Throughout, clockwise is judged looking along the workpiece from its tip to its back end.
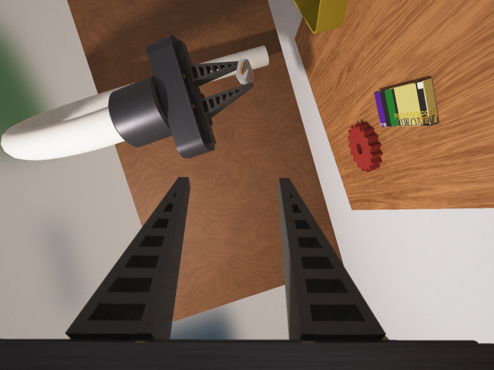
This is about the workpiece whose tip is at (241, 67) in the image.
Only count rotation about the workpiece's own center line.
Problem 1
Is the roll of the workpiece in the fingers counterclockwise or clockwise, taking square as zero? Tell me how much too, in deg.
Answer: 29 deg clockwise
